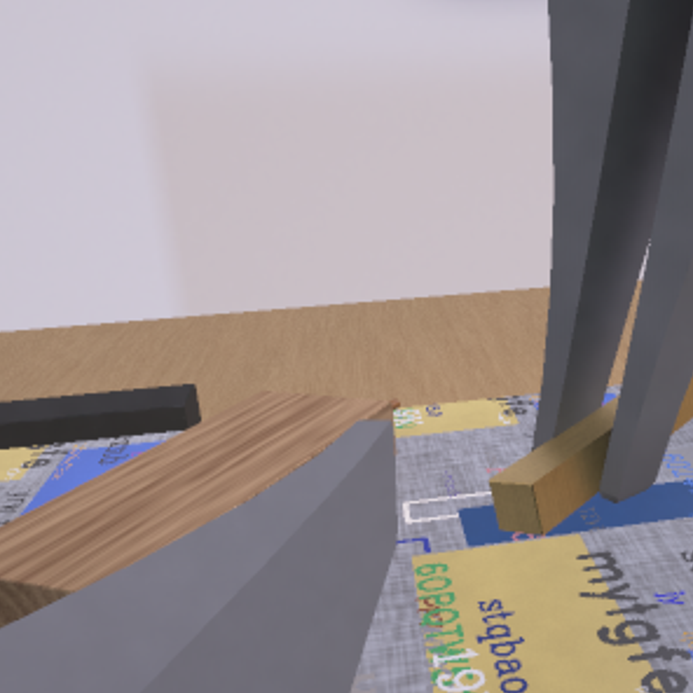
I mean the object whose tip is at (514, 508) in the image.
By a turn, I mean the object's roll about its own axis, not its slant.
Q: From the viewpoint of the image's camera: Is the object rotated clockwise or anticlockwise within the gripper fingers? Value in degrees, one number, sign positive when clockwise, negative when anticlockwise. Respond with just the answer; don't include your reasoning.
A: -19
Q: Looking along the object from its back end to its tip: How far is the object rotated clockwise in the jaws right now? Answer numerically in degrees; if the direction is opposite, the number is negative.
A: 19
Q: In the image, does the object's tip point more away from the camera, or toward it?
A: toward
